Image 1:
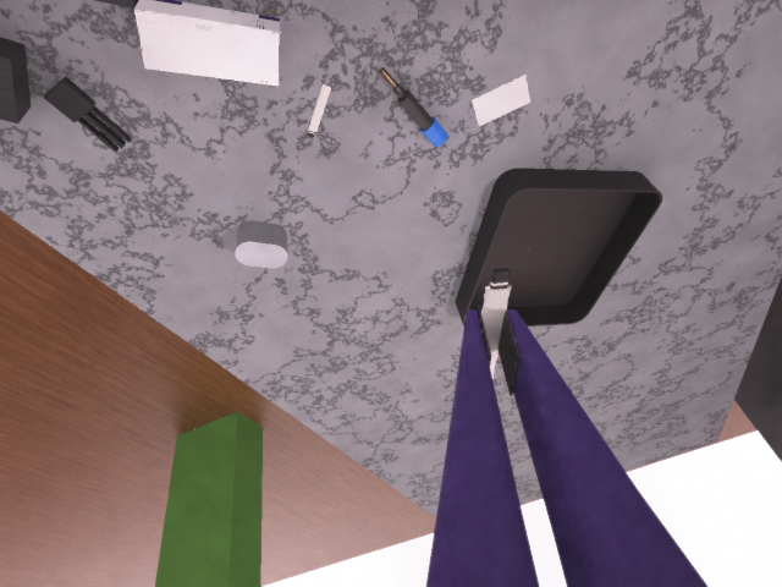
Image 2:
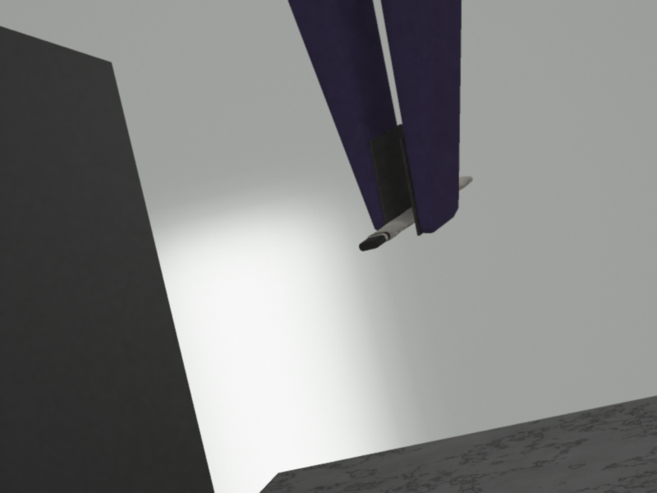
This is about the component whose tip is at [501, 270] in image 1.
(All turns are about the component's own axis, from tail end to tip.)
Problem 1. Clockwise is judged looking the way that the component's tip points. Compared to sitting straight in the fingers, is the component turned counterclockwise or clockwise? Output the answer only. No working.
Clockwise
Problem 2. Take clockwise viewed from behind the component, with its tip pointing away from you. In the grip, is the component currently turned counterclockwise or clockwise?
Clockwise
